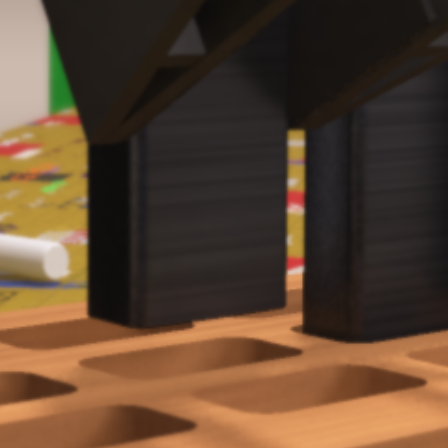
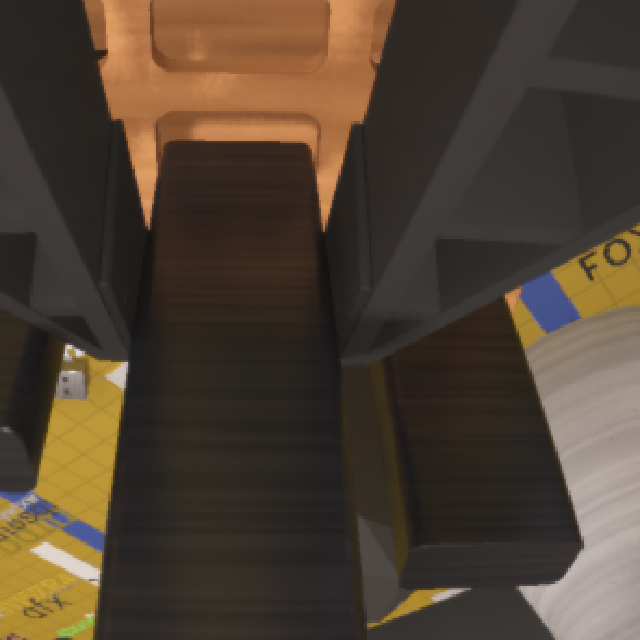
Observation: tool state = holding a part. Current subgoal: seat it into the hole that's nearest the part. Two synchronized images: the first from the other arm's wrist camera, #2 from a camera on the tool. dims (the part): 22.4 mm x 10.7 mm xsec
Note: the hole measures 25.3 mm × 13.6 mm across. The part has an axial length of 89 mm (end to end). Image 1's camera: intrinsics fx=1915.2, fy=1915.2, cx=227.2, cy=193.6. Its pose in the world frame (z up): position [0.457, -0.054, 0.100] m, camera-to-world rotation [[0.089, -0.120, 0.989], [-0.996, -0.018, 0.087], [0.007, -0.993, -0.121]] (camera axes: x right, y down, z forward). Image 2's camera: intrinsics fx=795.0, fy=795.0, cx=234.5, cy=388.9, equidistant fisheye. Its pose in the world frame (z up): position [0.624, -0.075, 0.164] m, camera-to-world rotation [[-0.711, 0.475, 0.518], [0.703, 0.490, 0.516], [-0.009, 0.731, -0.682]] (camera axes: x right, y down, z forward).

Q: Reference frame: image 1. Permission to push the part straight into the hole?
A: Yes. It's lined up and straight, so slide it straight in.
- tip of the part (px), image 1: (188, 312)
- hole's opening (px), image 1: (192, 357)
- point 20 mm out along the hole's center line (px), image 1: (193, 180)
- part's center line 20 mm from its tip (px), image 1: (189, 135)
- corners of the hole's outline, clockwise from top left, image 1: (65, 361), (239, 334), (315, 352), (139, 382)
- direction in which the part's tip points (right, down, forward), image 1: [-0.01, 0.99, 0.12]
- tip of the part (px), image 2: (236, 170)
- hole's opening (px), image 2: (237, 149)
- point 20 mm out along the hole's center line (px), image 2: (237, 222)
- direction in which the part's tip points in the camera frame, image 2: [0.01, -0.73, 0.68]
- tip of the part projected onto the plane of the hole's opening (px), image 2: (237, 154)
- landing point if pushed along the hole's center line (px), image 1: (188, 355)
